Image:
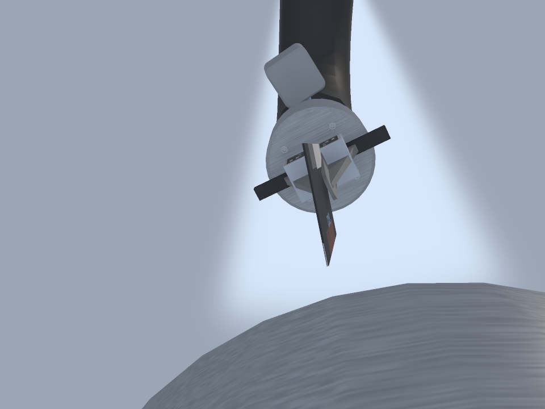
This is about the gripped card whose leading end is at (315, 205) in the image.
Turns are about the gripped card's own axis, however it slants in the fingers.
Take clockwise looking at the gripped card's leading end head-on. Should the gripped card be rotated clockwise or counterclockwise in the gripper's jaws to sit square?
counterclockwise
